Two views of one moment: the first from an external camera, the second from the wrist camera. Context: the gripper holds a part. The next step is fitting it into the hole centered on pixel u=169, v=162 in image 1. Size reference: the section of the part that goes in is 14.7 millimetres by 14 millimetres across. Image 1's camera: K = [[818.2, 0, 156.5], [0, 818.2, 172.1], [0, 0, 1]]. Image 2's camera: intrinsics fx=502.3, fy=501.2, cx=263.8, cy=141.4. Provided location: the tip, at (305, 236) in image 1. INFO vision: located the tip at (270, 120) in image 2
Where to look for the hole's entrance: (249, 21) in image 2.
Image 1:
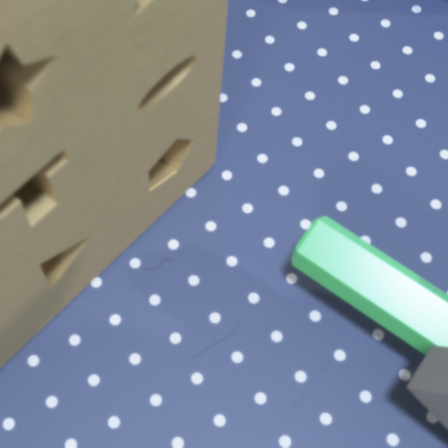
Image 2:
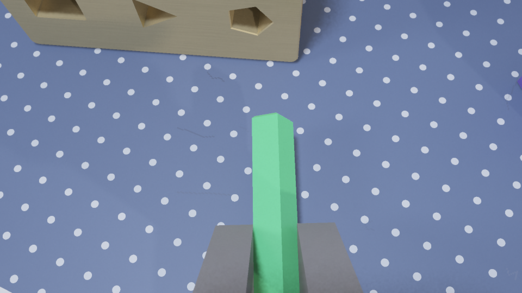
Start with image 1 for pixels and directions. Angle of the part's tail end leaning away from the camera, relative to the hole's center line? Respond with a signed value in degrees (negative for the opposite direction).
3
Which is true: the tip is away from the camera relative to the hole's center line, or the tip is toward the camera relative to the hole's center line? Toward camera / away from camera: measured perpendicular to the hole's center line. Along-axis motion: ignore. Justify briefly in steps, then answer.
Image 1: tip at (305, 236), hole at (169, 162)
Image 2: tip at (270, 120), hole at (249, 21)
Let g be the gap along the axis, d the offset away from image 1's camera, and s the offset downward in image 1
s ≈ -7.3 mm
In image 1 it looks 37.0 mm out along the axis: 0.94 g + 0.33 d + 0.01 s = 37.0
In image 2 it looks 12.0 mm across the axis (right is positive): 0.49 d - 0.87 s = 12.0
Solving: g = 35.4 mm, d = 11.5 mm
Answer: Away
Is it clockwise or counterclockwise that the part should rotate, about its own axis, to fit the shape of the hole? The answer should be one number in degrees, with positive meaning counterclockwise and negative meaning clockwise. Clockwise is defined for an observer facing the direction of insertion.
0
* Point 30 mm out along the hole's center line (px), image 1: (262, 240)
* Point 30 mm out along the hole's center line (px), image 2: (239, 93)
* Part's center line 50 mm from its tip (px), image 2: (274, 266)
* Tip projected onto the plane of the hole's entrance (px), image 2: (279, 36)
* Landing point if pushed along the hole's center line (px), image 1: (199, 150)
